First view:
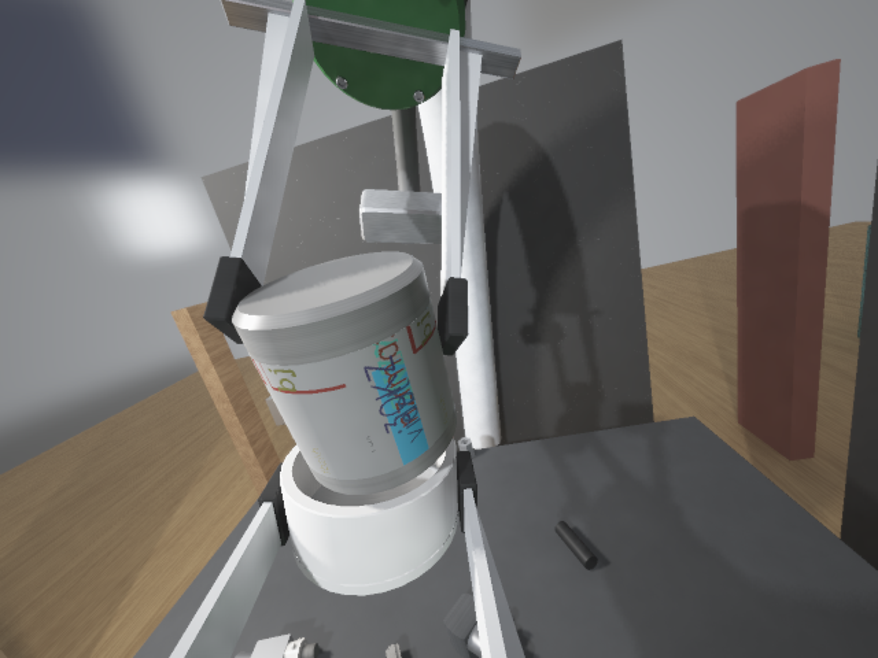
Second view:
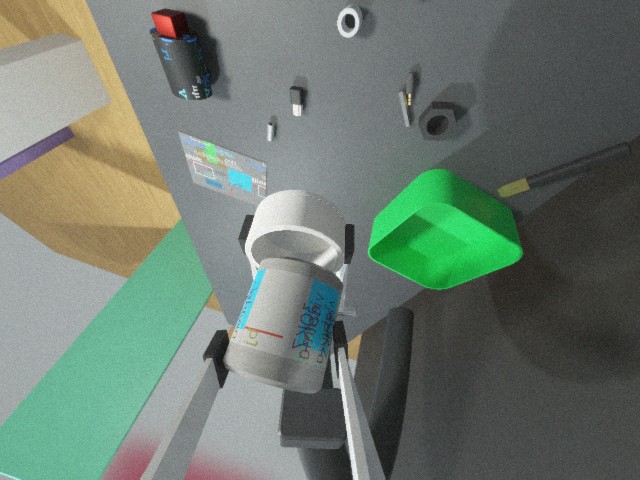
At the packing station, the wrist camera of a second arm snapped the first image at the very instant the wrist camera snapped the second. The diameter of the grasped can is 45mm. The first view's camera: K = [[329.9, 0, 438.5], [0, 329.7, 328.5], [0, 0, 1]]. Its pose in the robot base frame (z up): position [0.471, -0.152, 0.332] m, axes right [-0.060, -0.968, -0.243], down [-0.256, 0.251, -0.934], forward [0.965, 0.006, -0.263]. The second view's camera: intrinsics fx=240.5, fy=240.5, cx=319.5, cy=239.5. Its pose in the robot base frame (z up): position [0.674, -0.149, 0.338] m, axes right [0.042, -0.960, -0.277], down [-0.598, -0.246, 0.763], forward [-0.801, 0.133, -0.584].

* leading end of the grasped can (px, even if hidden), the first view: (385, 432)
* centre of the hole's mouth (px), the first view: (372, 449)
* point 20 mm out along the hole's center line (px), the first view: (366, 391)
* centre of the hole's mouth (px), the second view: (294, 258)
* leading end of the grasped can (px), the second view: (302, 273)
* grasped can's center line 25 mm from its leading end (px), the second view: (288, 320)
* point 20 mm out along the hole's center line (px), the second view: (289, 292)
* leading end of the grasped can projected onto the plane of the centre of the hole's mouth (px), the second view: (304, 261)
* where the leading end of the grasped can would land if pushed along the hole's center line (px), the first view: (387, 453)
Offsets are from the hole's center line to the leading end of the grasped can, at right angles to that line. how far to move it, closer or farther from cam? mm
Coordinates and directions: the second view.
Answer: closer, 2.2 mm
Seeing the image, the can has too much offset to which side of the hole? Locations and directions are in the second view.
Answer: The right
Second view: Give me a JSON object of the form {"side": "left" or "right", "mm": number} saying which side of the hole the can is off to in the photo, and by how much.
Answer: {"side": "right", "mm": 5.3}
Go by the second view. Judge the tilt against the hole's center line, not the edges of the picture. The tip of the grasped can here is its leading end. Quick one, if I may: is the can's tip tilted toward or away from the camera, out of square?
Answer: Toward
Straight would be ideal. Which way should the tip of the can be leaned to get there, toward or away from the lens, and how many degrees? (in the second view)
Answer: Away from the lens, 13°
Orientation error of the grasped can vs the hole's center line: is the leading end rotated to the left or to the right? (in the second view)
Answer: right
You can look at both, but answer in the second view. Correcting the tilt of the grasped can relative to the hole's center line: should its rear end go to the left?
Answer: no
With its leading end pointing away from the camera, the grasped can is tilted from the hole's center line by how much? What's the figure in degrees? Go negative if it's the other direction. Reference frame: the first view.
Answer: 10
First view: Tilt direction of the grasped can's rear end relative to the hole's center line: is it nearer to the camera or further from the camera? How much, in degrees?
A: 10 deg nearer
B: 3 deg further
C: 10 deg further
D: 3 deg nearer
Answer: A
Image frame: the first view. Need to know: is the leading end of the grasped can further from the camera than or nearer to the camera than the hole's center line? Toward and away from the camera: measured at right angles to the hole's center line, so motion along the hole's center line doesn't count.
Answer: nearer
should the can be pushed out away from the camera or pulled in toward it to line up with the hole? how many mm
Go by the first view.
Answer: pushed out away from the camera, 3.5 mm
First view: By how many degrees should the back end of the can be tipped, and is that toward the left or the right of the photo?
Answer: 12°, toward the right.
